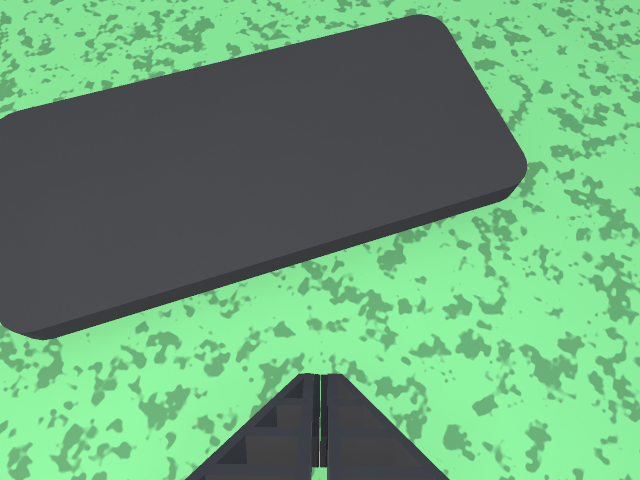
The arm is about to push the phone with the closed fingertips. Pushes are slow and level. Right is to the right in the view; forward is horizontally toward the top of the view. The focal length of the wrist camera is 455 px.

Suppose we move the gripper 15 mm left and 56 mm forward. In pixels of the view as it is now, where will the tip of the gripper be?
(271, 198)

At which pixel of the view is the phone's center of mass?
(256, 155)

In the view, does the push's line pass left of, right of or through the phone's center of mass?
Through it

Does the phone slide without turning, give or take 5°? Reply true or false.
true

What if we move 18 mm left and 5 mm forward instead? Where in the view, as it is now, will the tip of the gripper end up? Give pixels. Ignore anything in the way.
(251, 369)
